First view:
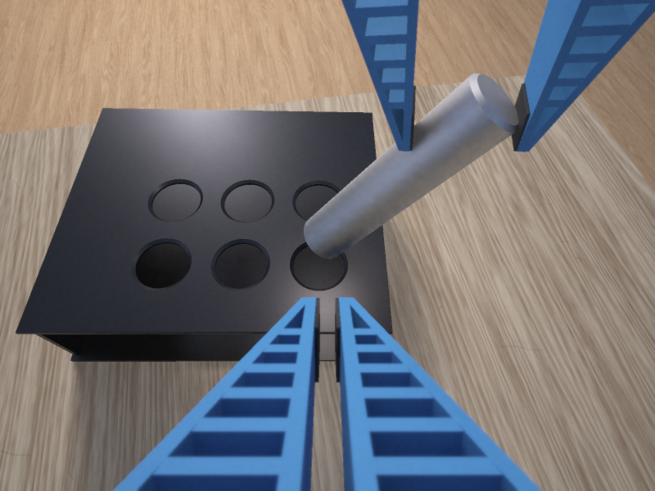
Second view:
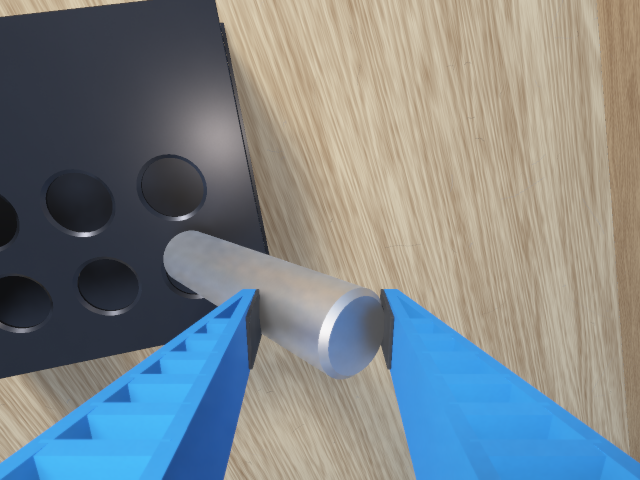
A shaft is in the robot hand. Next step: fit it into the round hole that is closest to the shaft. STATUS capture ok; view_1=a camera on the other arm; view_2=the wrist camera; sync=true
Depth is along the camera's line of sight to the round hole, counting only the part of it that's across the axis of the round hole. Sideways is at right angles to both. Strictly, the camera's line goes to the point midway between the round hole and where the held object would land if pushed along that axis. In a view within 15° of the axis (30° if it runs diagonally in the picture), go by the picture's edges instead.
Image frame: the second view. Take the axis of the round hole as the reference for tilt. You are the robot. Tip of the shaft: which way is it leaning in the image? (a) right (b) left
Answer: b

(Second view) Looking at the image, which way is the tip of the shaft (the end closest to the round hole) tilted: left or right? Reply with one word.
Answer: left

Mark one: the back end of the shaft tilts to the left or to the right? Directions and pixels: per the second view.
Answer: right

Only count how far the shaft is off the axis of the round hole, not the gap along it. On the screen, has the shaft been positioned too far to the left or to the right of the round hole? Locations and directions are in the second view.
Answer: It has been positioned too far to the left.

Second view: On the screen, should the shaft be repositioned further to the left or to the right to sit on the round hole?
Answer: It should be repositioned further to the right.

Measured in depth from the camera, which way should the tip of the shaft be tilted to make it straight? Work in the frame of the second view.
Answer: Toward the camera

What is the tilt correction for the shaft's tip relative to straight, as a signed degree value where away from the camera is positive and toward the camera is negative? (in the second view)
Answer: -20°

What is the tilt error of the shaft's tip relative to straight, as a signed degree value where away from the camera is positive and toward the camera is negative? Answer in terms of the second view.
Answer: +20°

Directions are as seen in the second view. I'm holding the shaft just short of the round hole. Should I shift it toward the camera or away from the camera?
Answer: I should shift it away from the camera.

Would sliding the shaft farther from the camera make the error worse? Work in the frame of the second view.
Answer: No

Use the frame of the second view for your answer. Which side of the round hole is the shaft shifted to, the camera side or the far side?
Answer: The camera side, 11.0 mm.
